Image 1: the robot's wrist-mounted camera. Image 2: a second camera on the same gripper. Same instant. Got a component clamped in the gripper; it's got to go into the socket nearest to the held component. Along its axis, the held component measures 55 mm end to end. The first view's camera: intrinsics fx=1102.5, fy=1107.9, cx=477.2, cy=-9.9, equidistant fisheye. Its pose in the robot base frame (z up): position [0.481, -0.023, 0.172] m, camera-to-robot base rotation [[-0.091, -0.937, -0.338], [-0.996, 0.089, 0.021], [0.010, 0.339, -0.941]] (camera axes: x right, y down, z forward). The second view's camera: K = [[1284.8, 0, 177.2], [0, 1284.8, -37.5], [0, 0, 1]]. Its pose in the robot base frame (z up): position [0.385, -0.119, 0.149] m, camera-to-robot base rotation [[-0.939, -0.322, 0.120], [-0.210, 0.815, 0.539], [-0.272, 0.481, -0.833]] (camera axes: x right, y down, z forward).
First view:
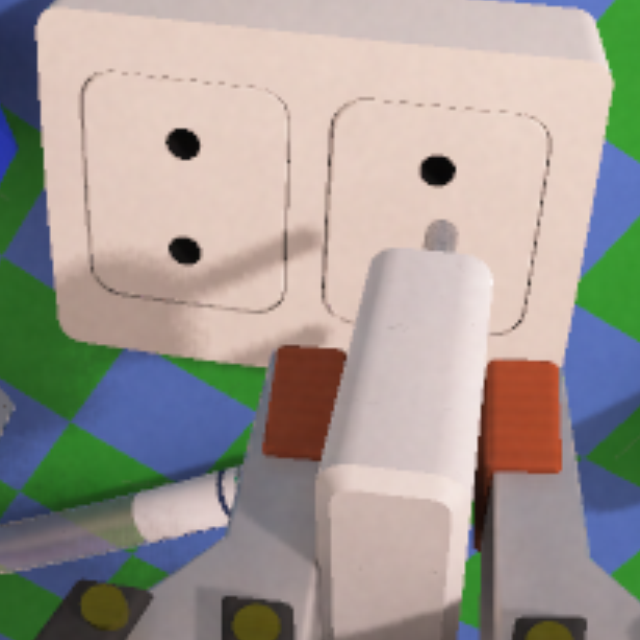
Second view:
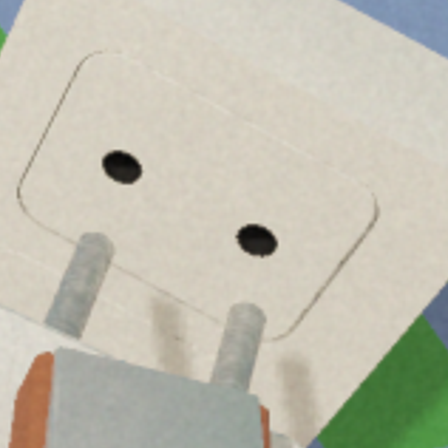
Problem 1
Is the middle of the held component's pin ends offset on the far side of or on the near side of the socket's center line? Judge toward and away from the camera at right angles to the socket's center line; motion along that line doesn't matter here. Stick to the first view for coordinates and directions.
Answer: Far side
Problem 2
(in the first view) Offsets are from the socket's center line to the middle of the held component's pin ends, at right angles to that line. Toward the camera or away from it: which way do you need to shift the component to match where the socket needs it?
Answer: Toward
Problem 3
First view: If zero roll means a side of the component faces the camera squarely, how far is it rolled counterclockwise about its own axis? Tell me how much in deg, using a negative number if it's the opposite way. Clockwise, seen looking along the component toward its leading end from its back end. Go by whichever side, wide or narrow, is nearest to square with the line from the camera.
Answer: +4
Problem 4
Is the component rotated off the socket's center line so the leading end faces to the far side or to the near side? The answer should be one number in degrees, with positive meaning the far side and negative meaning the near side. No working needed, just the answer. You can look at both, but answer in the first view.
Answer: -3
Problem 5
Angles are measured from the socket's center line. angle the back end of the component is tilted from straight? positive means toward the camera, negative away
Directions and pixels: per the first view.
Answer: -3°
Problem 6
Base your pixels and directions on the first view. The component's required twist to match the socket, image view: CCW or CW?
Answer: CW
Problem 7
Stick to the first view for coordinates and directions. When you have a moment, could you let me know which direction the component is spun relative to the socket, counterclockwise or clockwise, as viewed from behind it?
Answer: Counterclockwise
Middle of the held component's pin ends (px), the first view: (438,285)
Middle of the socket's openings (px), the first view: (431,225)
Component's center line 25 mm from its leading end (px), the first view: (419,408)
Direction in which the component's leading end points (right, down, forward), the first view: [0.07, -0.38, 0.92]
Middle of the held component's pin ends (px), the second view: (173,277)
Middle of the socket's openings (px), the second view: (189,204)
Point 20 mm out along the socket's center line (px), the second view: (141,319)
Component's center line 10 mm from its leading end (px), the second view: (150,346)
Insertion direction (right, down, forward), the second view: [0.27, -0.48, 0.83]
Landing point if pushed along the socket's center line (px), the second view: (203,201)
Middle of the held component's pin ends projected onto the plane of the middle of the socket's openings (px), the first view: (440,234)
